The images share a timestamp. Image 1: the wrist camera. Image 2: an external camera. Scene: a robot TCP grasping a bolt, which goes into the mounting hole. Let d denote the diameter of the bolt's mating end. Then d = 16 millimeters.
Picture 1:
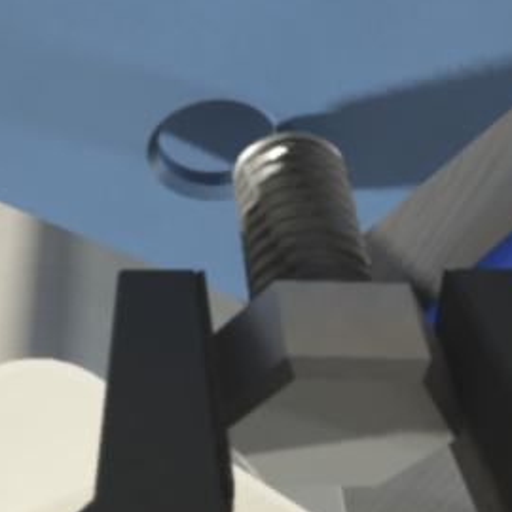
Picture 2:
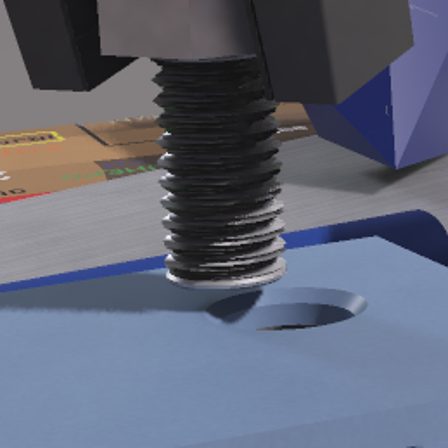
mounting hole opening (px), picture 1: [218, 152]
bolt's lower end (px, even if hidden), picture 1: [287, 169]
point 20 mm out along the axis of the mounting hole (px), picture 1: [231, 262]
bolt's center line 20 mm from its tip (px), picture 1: [309, 283]
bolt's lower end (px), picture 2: [226, 277]
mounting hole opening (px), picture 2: [286, 308]
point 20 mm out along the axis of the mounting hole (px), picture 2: [277, 148]
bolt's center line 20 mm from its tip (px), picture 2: [217, 120]
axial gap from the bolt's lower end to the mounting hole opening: 2.9 mm
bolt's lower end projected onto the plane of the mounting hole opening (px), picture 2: [227, 299]
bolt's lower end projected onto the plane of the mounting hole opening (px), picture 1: [284, 154]
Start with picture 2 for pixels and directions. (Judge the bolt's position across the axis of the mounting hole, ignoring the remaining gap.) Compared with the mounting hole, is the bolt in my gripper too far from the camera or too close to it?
It's too far from the camera.
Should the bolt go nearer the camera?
Yes
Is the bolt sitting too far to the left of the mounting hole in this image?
Yes
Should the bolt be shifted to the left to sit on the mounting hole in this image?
No
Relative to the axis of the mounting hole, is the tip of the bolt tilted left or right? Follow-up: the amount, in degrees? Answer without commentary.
left, 1°
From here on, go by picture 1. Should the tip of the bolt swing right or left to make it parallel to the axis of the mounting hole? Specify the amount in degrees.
0°
